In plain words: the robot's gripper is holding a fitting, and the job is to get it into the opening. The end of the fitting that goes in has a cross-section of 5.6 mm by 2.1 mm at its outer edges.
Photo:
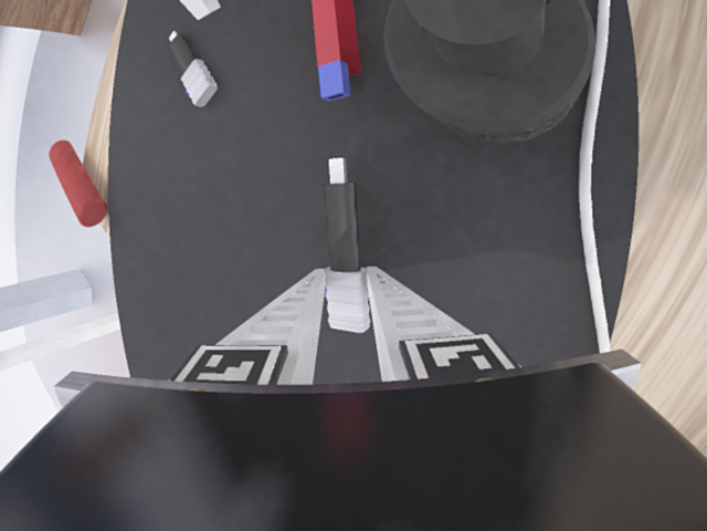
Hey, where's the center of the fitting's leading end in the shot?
(337, 158)
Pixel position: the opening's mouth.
(336, 96)
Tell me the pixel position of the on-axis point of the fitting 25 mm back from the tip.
(342, 228)
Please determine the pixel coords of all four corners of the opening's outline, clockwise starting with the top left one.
(327, 97), (341, 93), (344, 95), (330, 99)
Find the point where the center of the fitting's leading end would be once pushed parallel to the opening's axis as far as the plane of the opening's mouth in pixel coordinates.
(330, 94)
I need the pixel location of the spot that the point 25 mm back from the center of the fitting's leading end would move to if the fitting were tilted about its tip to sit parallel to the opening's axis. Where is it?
(344, 229)
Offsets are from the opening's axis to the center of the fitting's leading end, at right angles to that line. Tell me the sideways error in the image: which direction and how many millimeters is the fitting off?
Left, 2 mm
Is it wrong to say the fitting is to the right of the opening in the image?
Yes
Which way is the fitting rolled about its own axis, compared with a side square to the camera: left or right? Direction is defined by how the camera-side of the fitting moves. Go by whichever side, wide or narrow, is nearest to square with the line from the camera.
Left
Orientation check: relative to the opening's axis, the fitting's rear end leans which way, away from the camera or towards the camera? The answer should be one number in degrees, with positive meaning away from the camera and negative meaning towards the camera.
7
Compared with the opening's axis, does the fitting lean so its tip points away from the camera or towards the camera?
Towards
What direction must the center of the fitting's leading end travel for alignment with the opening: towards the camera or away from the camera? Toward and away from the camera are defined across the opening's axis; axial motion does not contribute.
Away
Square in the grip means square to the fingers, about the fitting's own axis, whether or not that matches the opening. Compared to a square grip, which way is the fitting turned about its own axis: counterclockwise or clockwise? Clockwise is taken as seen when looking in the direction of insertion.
Counterclockwise
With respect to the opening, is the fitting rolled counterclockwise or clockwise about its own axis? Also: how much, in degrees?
Unclear from this view: probably between 22° clockwise and 11° counterclockwise. A closer look or another angle would help.
